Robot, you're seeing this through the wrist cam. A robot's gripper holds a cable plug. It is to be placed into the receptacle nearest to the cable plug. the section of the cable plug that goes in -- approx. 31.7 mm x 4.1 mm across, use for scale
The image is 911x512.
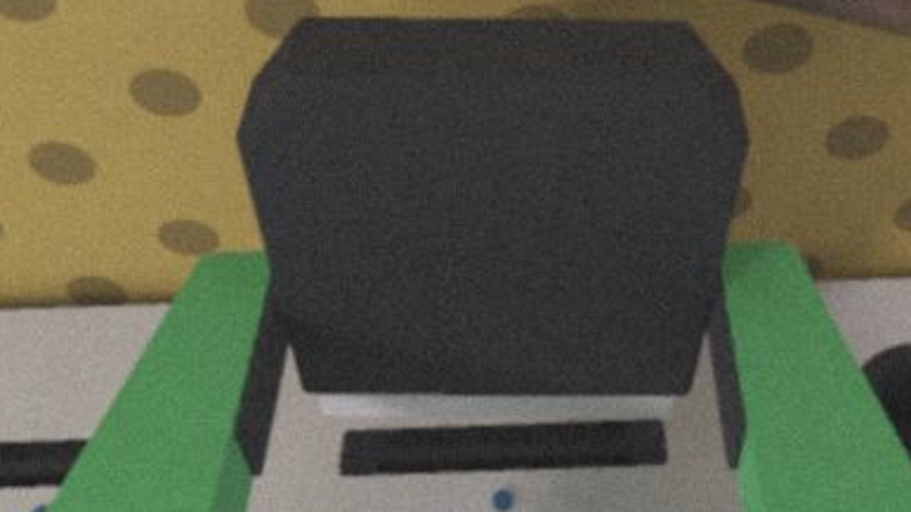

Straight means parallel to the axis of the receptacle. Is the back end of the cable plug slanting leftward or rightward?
It slants rightward.

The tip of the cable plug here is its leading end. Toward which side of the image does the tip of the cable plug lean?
Left

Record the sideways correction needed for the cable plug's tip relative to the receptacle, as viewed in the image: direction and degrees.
Right, 2°
